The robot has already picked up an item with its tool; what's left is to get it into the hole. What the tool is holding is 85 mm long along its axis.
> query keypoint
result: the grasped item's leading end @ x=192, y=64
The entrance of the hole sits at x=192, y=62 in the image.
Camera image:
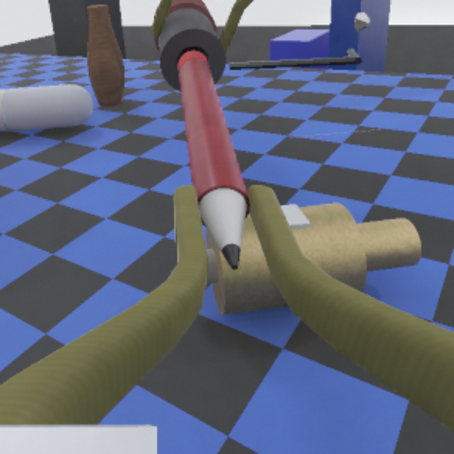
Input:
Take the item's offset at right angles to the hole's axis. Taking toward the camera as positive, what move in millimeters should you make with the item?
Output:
-1.5 mm

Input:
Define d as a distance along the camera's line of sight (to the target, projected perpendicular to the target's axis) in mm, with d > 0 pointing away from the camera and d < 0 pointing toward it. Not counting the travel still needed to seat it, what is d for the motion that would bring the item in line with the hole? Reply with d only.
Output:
1.5

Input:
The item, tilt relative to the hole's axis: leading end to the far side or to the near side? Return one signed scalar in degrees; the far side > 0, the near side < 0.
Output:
-1

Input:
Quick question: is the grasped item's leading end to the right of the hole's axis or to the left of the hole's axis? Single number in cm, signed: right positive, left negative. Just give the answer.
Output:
-0.02
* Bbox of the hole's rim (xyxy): [177, 46, 208, 77]
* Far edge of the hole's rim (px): x=196, y=76
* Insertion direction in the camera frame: [0.00, -0.47, 0.88]
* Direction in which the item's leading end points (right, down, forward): [0.01, -0.49, 0.87]
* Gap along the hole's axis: 0.69 cm
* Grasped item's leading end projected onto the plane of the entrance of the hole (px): x=191, y=57
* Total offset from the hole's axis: 0.15 cm
